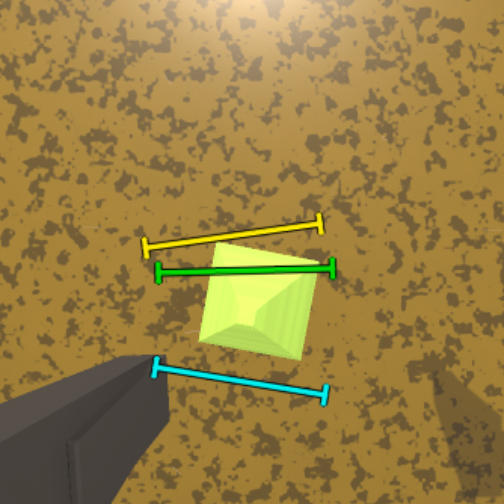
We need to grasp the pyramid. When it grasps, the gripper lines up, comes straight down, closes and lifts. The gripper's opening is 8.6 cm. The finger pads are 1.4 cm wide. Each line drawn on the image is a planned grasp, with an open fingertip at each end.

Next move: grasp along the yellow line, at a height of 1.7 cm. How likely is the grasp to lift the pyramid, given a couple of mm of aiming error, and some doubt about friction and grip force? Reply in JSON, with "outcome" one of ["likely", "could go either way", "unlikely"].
{"outcome": "unlikely"}
